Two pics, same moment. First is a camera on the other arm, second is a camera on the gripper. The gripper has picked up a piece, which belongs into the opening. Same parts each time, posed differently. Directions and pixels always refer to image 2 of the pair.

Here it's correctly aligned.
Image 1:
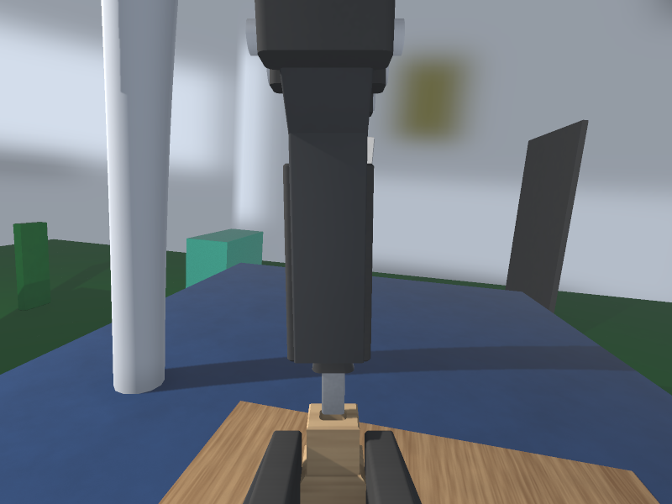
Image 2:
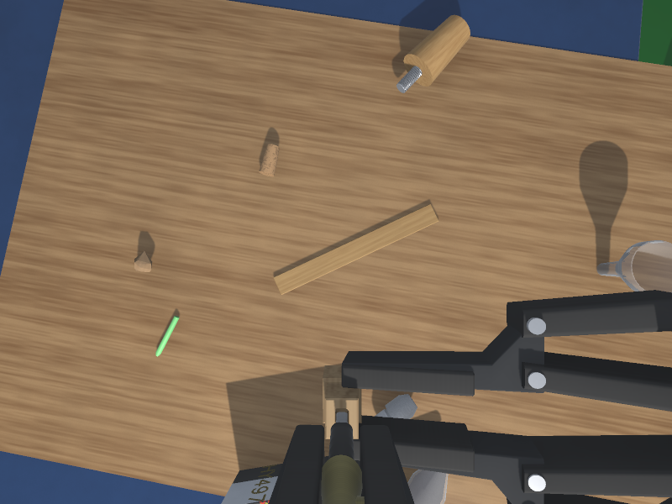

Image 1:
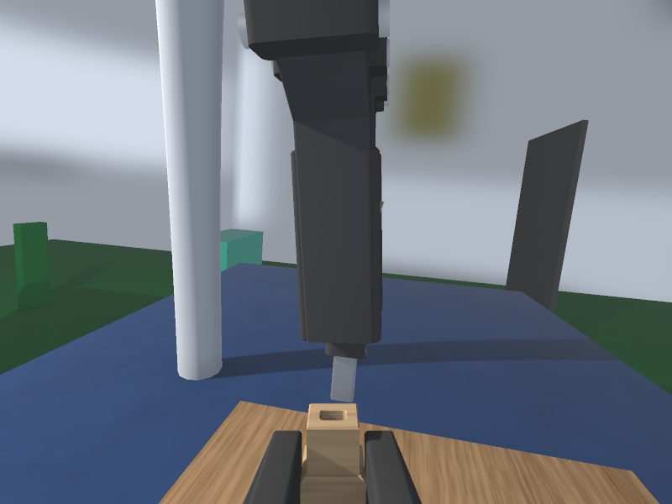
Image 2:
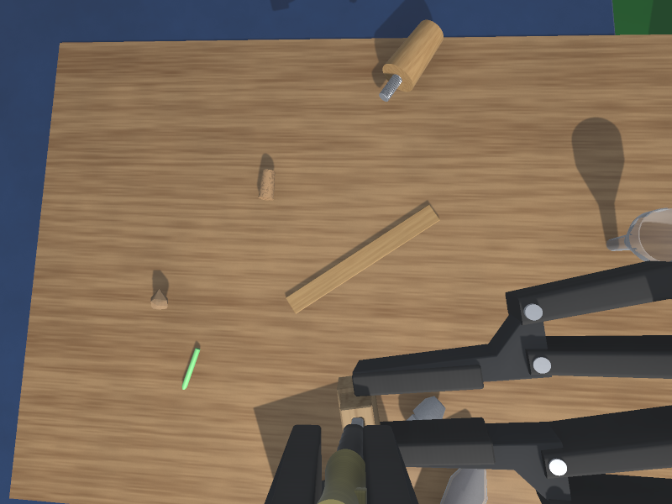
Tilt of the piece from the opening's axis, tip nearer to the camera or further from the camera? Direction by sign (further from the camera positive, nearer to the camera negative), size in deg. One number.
4

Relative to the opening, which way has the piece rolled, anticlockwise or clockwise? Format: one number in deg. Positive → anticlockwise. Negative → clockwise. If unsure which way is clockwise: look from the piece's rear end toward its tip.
-8

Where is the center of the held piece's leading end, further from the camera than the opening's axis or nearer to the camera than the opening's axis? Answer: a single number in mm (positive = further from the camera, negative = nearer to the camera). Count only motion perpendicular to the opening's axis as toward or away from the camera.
-2.1

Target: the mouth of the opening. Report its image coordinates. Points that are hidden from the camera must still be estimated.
[358, 427]

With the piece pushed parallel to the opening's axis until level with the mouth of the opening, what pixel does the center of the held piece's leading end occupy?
[357, 420]

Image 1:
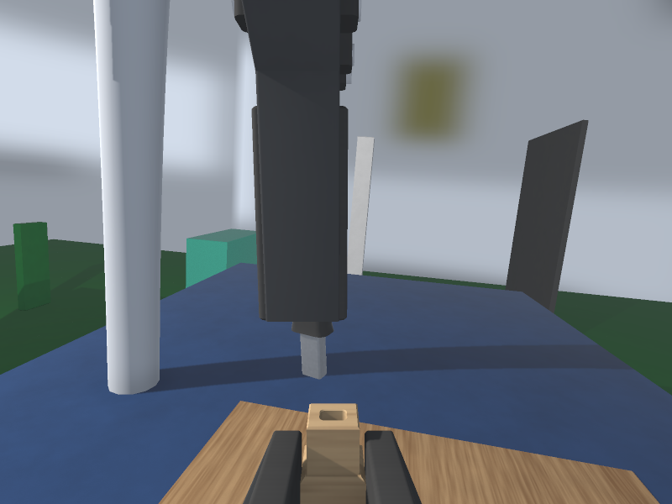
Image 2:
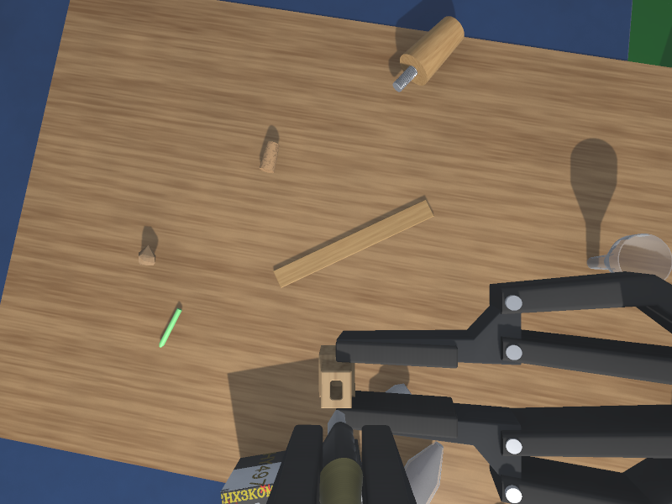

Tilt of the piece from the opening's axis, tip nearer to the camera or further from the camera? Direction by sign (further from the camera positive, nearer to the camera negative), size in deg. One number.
-2

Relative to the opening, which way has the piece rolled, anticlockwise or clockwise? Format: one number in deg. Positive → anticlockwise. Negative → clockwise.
-31

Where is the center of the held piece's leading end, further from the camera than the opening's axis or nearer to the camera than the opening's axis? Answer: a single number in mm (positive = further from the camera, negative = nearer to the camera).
4.4

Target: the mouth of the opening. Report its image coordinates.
[336, 390]

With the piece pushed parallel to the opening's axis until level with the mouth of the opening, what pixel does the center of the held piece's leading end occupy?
[336, 403]
